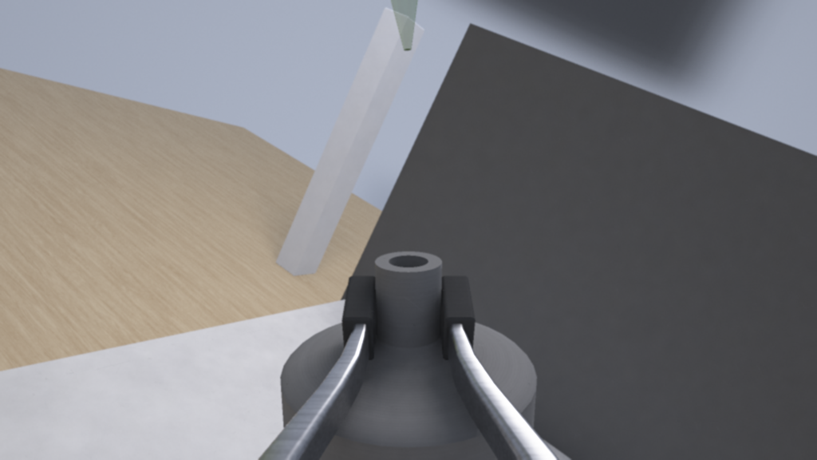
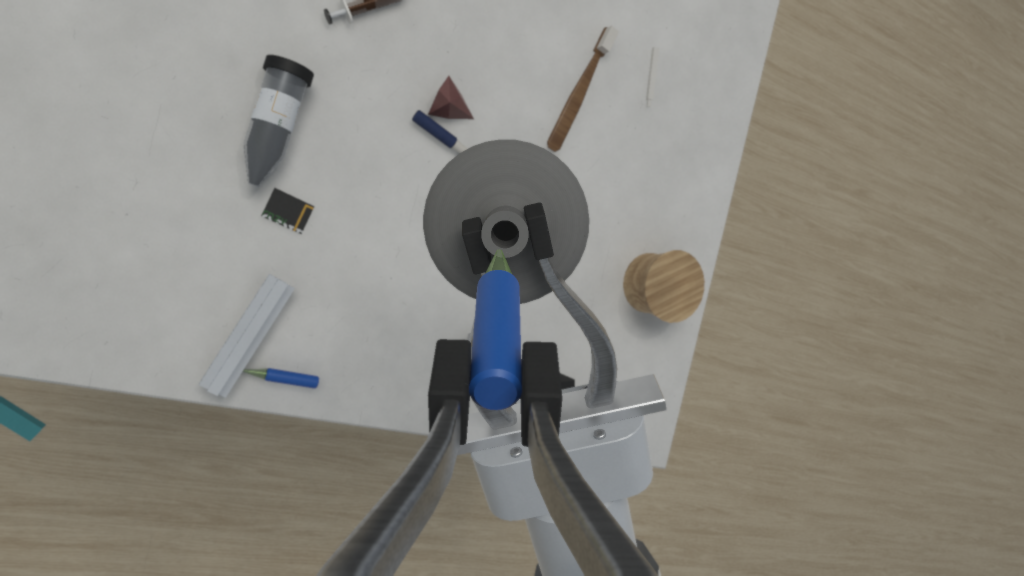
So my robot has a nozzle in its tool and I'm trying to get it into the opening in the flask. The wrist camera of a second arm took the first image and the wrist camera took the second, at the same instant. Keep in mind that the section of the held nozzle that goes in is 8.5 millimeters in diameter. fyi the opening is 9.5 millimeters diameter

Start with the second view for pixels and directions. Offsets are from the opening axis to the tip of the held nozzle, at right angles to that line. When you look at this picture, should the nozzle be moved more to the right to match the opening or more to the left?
right
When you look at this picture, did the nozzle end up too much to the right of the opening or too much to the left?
left
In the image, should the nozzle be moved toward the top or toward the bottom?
Bottom
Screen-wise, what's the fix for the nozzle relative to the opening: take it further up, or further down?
Take it further down on the screen.
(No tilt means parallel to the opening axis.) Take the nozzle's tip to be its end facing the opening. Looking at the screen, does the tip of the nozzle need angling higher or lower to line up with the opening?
Lower
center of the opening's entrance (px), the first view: [408, 261]
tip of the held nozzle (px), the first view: [407, 49]
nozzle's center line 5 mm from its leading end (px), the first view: [405, 25]
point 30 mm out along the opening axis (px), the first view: [408, 133]
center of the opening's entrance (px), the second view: [504, 234]
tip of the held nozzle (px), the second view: [499, 252]
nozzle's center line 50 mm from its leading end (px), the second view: [496, 370]
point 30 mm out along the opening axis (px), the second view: [503, 248]
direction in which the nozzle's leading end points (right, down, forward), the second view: [0.00, -0.51, 0.86]
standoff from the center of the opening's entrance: 4.78 cm
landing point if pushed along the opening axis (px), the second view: [502, 228]
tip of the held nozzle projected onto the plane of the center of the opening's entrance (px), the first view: [407, 258]
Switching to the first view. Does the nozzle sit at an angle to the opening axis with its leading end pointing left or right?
right
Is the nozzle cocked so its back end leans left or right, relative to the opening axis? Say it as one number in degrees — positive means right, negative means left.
-3.7
